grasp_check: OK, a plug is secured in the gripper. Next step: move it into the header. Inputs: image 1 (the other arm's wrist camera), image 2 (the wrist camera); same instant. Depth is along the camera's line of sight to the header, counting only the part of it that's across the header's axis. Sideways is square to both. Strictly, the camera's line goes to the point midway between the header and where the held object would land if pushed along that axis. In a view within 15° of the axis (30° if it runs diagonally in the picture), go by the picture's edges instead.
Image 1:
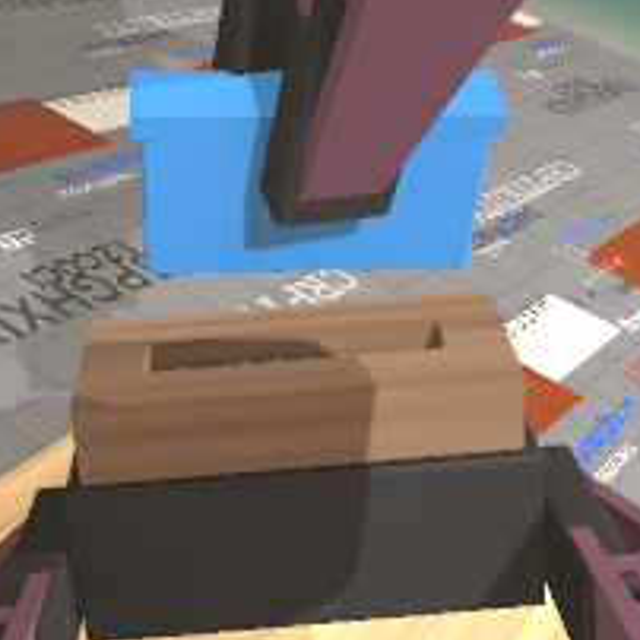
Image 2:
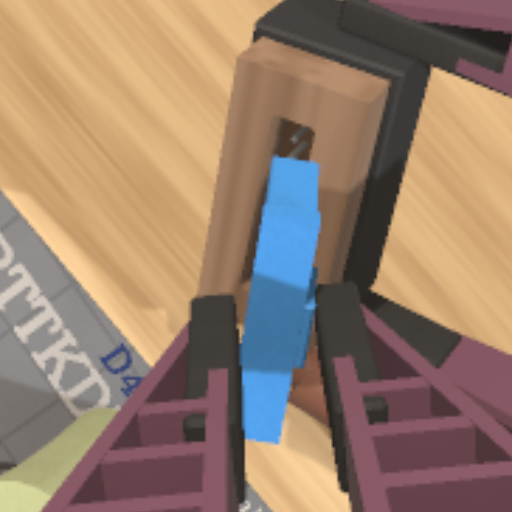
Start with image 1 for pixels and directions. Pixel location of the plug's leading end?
(304, 251)
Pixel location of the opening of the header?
(293, 345)
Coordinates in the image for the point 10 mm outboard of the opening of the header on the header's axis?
(285, 245)
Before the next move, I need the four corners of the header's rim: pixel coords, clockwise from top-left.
(146, 343), (437, 319), (446, 348), (142, 373)
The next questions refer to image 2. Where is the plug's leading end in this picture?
(278, 259)
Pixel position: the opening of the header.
(275, 212)
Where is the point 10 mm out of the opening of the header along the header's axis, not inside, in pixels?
(242, 249)
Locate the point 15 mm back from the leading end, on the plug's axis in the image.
(272, 326)
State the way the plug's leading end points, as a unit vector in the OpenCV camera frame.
[0.05, -0.40, 0.91]
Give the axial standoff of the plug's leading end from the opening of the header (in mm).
11.5 mm
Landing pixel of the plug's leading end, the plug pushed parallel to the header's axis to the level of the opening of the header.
(314, 216)
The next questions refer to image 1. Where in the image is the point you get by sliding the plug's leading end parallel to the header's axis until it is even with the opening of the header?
(314, 370)
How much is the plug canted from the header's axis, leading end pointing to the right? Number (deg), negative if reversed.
-7
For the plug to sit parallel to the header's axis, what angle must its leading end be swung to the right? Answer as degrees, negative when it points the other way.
7
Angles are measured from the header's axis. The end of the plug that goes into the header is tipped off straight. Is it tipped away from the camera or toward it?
away
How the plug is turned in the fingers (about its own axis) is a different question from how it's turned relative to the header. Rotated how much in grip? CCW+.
-13°
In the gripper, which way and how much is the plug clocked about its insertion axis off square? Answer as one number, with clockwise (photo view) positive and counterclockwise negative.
13°
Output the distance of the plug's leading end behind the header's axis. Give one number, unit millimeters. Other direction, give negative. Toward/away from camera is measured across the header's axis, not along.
-5.2
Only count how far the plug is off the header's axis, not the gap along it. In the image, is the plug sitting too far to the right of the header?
Yes
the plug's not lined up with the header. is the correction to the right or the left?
to the left
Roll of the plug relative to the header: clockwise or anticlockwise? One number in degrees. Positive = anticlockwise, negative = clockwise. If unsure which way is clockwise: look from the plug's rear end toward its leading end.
3
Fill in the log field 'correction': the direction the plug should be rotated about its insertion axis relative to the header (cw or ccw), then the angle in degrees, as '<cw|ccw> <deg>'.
cw 3
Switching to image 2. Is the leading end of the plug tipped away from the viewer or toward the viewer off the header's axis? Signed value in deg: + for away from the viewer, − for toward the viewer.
14
